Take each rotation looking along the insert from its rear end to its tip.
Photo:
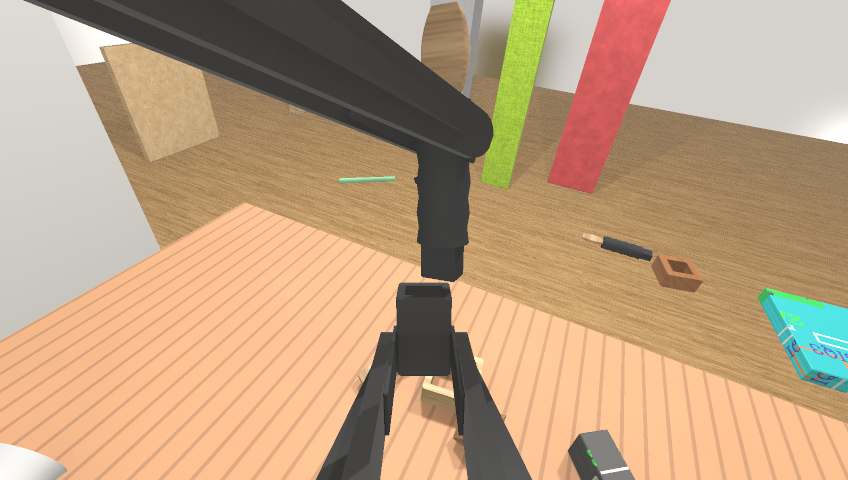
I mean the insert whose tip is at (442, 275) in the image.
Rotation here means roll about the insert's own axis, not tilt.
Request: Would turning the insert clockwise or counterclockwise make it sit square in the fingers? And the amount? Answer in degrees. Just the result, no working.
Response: clockwise, 31.5 degrees
